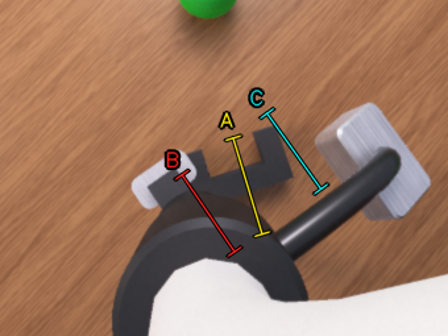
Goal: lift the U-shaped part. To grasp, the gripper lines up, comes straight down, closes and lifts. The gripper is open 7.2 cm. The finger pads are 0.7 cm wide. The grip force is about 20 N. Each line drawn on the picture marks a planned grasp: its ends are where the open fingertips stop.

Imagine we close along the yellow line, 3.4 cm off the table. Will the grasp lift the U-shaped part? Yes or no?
No
